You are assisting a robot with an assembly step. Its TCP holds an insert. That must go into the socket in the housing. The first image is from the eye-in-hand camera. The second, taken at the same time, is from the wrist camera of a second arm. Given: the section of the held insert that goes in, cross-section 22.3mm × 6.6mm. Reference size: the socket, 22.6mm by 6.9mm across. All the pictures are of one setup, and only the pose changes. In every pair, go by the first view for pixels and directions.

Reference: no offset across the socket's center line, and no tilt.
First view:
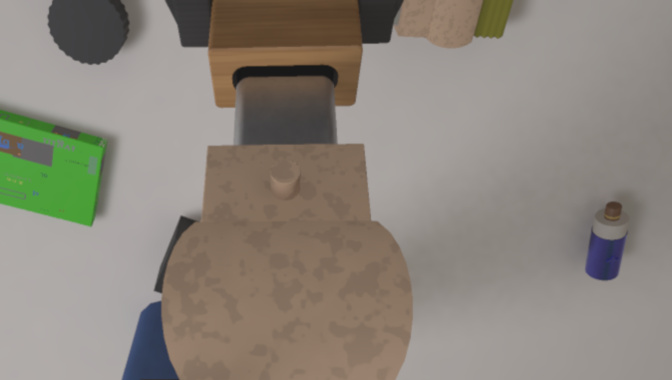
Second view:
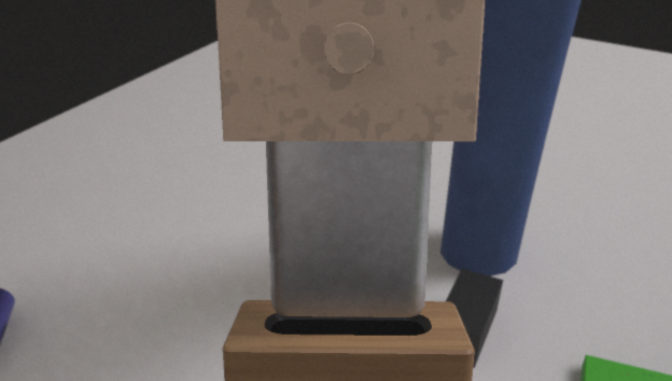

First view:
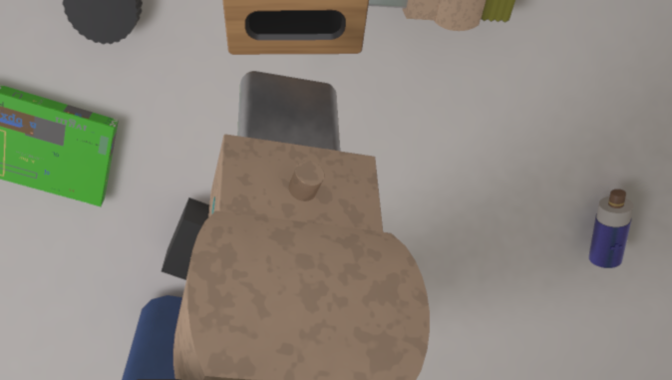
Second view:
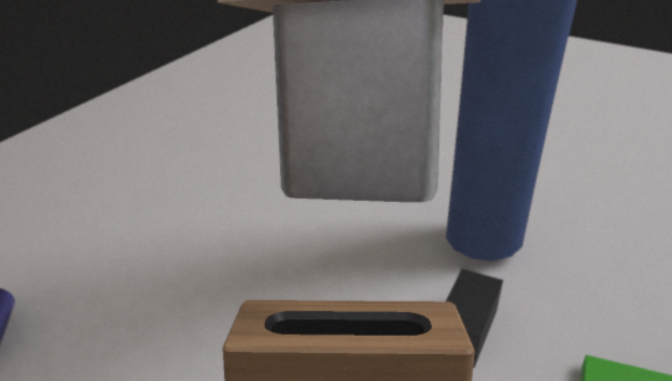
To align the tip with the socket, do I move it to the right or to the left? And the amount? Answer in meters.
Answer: 0.0014 m right
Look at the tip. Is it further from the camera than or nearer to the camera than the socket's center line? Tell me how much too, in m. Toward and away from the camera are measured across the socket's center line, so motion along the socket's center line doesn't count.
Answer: 0.0020 m further
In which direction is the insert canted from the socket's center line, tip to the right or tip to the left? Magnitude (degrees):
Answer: 1° left
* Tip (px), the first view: (288, 86)
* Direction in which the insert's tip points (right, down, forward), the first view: [0.02, -0.86, 0.51]
